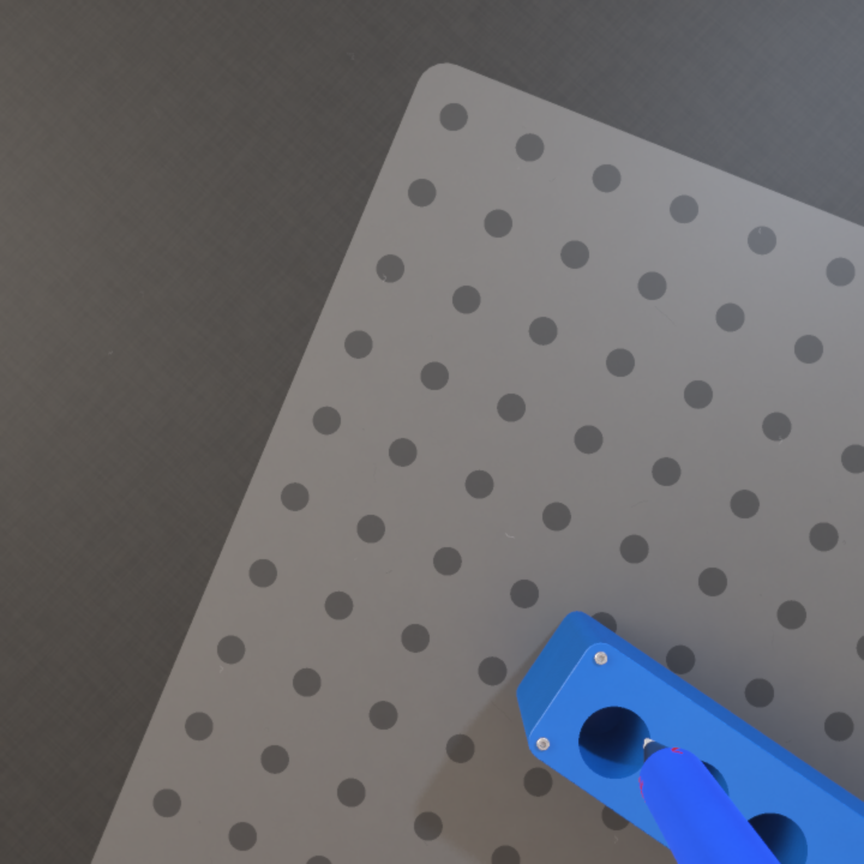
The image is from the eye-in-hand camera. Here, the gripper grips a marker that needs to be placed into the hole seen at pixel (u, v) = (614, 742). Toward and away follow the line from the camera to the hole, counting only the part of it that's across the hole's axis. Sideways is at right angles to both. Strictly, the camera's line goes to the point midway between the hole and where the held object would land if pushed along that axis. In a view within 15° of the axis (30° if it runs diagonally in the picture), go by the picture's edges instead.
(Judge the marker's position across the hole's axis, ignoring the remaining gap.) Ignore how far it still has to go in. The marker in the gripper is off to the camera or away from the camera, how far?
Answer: To the camera, 13.7 mm.

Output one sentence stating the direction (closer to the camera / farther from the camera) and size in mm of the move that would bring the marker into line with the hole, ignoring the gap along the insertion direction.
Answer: Move it 13.7 mm farther from the camera.

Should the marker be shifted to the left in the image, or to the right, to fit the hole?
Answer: It should be shifted to the left.

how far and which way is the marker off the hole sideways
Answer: 9.1 mm right
